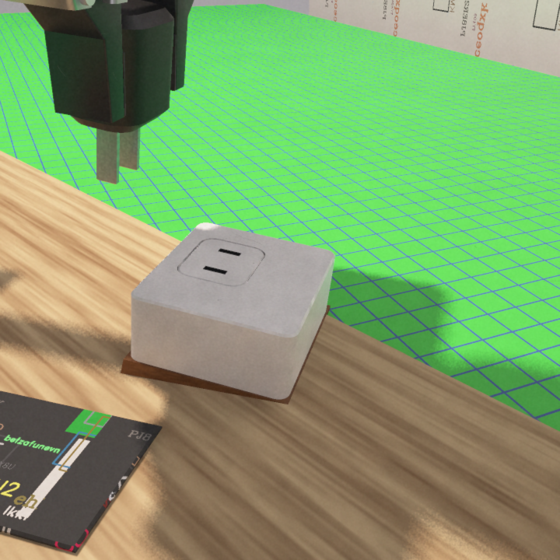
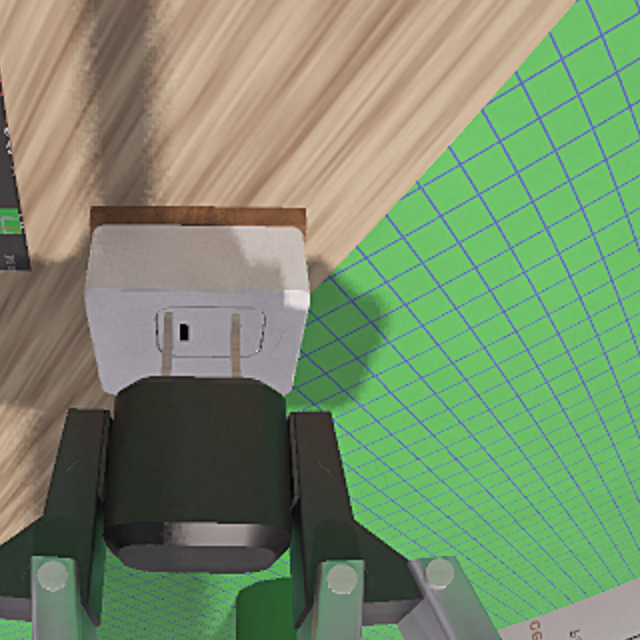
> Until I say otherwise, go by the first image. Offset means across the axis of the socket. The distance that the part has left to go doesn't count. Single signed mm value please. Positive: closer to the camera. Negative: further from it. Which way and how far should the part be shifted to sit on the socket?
11.4
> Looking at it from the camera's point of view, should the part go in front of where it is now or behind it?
front
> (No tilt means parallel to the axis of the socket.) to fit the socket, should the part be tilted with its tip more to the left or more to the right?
right
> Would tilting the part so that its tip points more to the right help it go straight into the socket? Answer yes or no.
yes
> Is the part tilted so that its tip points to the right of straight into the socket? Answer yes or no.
no
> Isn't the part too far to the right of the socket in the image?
No
